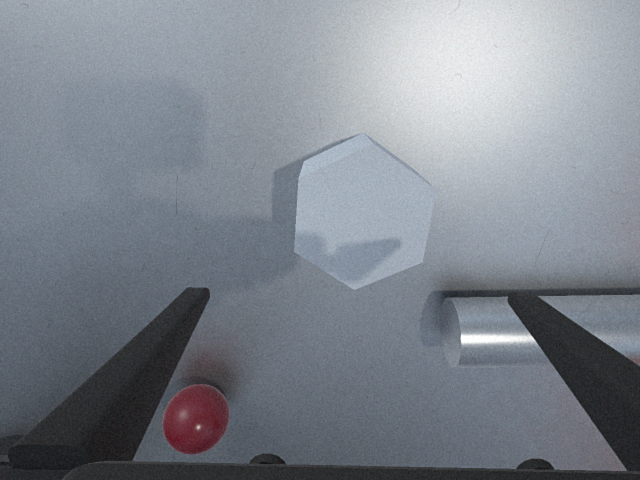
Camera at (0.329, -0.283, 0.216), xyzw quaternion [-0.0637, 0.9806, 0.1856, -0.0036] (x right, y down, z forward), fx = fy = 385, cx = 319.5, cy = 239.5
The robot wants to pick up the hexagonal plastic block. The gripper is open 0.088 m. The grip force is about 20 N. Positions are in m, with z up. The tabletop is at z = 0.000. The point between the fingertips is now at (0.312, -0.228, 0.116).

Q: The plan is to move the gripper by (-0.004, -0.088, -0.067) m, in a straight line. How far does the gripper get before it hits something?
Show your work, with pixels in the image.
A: Path of the gripper's tip: (358, 295) to (392, 2)
Height above the table: 0.116 m to 0.049 m
Nothing is in the way.
Answer: All the way
